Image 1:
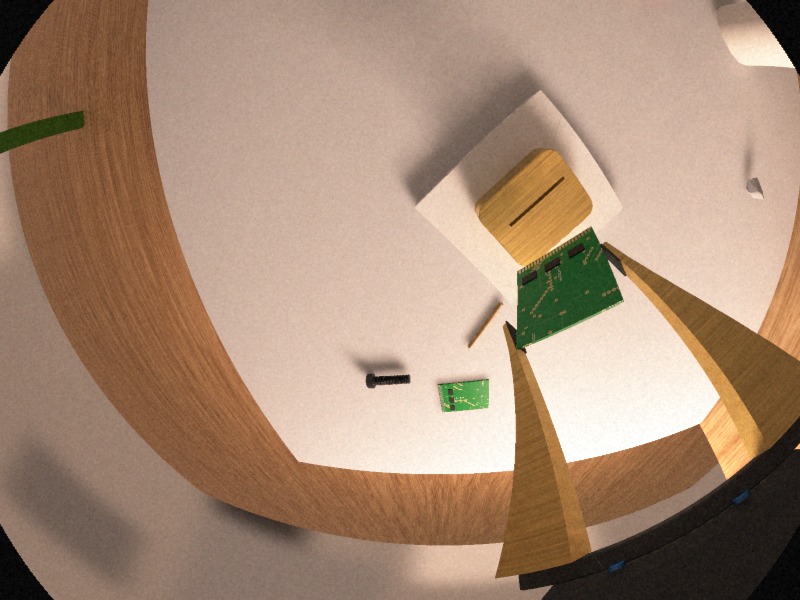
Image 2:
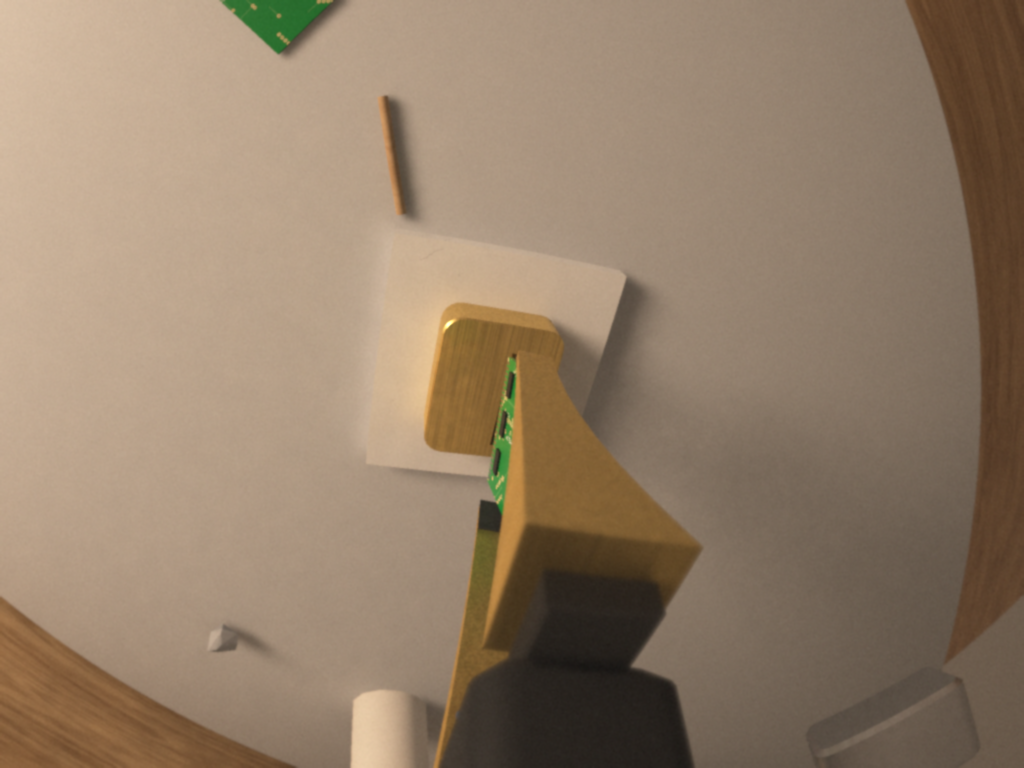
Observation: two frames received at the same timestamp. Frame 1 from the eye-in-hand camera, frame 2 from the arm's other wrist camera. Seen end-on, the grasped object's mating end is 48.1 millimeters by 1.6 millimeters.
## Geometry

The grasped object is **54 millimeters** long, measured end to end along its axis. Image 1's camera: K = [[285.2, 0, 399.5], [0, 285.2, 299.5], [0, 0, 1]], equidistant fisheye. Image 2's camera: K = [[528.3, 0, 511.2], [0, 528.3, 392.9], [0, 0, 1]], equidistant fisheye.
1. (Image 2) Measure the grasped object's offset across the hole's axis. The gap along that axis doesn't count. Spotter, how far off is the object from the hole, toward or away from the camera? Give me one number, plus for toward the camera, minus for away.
+17.5 mm
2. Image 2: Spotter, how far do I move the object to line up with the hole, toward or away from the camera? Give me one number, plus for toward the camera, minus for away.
-17.5 mm
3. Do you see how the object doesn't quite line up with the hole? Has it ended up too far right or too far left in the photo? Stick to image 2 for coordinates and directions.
It's ended up too far left.
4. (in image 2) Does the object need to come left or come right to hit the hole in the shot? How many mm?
Right, 3.2 mm
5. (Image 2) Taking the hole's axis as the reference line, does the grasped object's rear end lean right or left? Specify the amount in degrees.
right, 6.9 degrees
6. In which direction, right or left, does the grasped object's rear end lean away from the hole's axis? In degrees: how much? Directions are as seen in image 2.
right, 6.9 degrees
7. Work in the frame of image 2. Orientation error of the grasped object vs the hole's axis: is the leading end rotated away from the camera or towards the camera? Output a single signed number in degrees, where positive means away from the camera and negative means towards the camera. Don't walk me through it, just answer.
15.9
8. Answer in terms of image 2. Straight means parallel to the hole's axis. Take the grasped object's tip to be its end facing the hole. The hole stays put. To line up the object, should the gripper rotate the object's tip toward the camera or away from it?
Rotate the tip 15.9° toward the camera.
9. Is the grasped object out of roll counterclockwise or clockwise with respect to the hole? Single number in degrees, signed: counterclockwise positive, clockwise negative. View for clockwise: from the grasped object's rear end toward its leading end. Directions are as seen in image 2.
0.0
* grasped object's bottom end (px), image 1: (553, 250)
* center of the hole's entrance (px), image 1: (537, 201)
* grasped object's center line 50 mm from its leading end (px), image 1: (567, 320)
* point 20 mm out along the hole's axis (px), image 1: (549, 208)
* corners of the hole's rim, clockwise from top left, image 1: (509, 224), (563, 176), (565, 178), (511, 227)
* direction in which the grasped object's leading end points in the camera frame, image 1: [0.30, -0.67, 0.68]
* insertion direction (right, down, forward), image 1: [0.11, -0.51, 0.85]
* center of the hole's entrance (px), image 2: (502, 401)
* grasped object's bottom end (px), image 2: (499, 420)
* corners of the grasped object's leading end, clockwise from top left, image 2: (508, 358), (512, 358), (491, 479), (487, 479)
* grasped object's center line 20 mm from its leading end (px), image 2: (510, 436)
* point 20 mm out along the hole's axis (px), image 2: (508, 425)
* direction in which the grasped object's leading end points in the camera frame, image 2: [-0.20, -0.21, 0.96]
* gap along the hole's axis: 41.7 mm
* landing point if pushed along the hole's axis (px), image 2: (487, 370)
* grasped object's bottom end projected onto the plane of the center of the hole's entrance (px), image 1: (530, 227)
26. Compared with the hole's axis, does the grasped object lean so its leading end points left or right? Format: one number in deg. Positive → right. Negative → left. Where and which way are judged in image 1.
11.4
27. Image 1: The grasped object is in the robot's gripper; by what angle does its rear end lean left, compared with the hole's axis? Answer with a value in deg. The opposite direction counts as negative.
11.4
